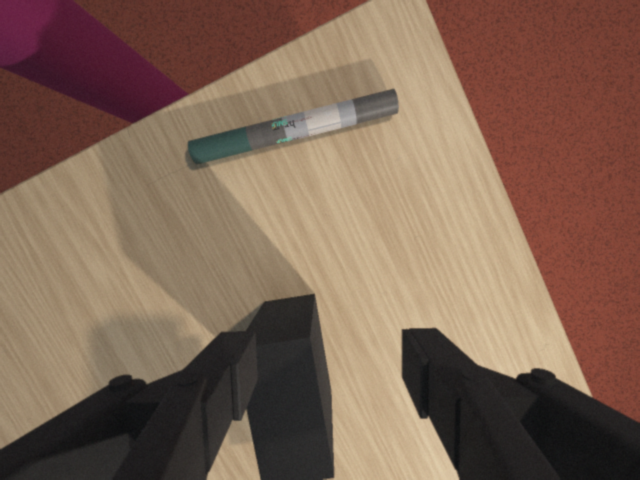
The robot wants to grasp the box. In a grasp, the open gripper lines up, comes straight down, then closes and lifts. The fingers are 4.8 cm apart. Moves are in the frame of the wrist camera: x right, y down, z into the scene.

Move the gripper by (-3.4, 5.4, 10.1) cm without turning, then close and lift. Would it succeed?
No.
